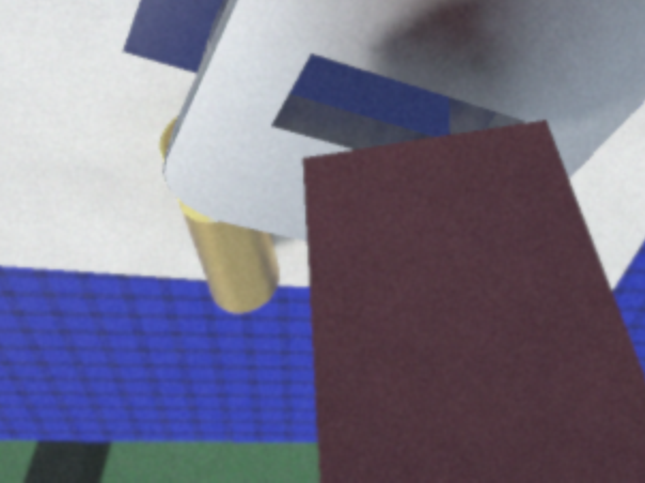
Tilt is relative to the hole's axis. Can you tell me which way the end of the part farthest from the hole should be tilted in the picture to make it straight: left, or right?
Left

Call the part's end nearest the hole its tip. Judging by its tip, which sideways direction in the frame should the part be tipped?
Right

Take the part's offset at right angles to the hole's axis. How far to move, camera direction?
1.4 mm away from the camera.

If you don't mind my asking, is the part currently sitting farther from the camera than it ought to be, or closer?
closer

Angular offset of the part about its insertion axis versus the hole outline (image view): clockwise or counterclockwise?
counterclockwise

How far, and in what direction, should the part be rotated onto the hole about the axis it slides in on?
27 degrees clockwise

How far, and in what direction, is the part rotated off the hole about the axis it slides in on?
27 degrees counterclockwise

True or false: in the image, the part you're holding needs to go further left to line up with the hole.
True

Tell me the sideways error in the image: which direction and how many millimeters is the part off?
Right, 4.4 mm

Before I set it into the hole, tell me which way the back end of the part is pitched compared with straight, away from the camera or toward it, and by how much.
Toward the camera by 2°

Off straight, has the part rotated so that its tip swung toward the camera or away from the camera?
Away from the camera
